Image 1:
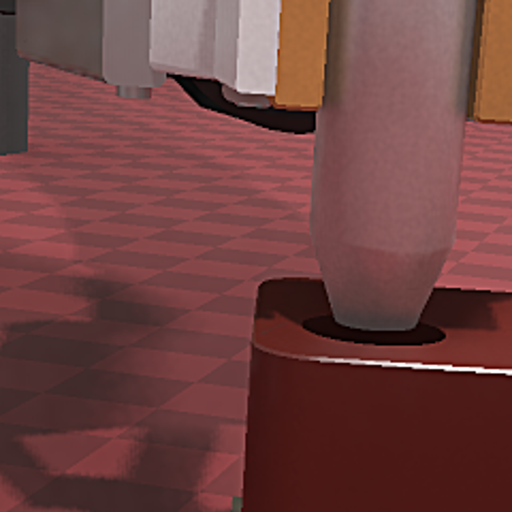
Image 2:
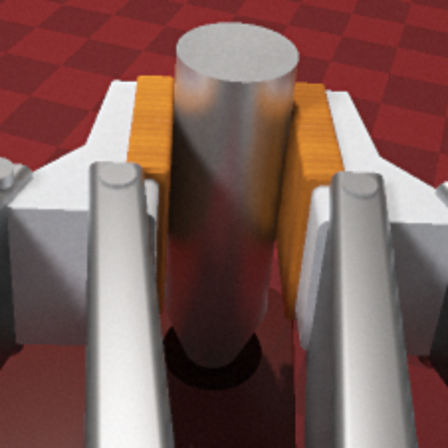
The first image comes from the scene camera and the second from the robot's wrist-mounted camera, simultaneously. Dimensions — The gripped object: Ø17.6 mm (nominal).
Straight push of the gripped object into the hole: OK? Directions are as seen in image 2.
Yes. It's lined up and straight, so slide it straight in.

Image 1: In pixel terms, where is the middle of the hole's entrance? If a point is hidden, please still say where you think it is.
[373, 329]

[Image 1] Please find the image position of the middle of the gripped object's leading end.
[375, 322]

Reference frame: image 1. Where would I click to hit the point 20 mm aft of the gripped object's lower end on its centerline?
[388, 155]

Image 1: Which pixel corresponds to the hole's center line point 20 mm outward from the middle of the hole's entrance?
[387, 163]

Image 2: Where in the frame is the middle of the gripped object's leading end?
[211, 345]

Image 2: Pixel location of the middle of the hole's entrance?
[211, 348]

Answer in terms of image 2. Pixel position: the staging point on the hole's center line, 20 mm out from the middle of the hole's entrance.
[219, 263]

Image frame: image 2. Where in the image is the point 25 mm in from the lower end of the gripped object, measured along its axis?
[221, 235]

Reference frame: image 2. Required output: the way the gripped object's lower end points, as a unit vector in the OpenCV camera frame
[-0.07, 0.88, 0.47]

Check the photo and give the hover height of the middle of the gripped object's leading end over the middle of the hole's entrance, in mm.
0.9

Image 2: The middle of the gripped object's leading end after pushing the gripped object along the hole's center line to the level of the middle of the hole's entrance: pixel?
[211, 348]

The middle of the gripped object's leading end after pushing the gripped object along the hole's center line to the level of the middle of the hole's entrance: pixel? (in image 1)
[374, 329]
